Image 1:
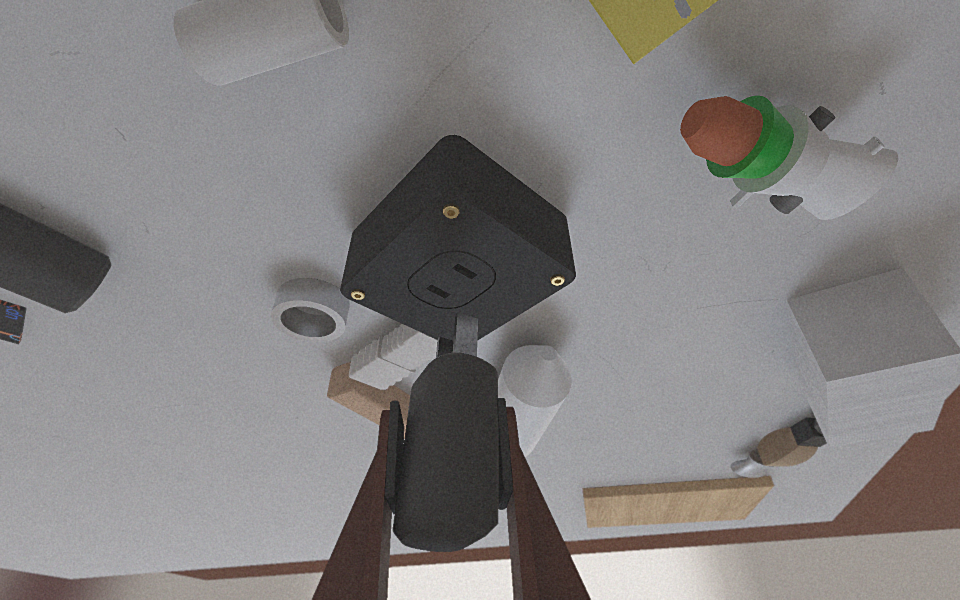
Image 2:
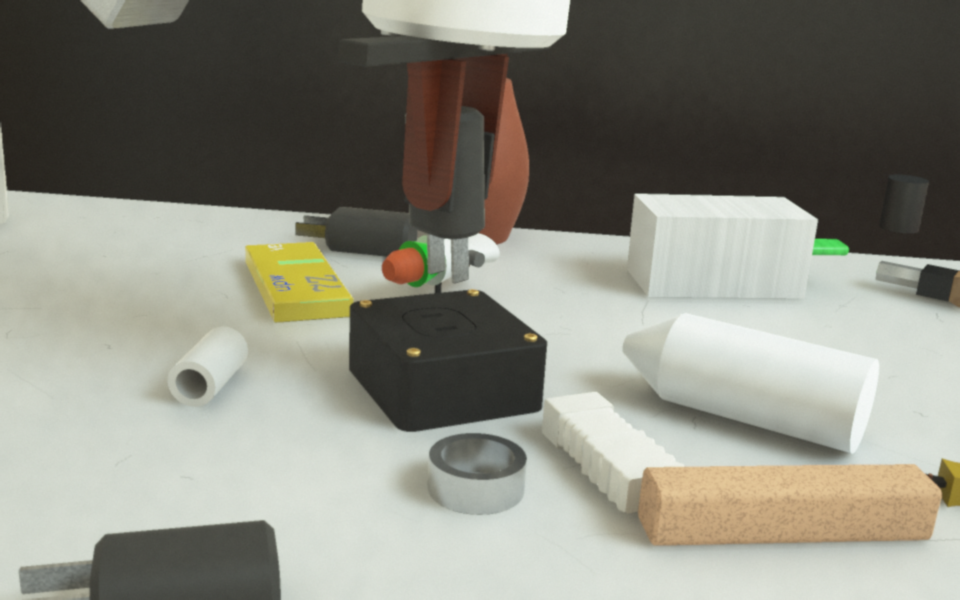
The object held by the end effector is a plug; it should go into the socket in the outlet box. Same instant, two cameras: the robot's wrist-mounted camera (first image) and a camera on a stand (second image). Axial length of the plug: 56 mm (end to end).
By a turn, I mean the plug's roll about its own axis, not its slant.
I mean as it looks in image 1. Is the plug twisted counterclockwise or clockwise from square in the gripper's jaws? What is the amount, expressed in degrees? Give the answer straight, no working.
Clockwise, 24.2°
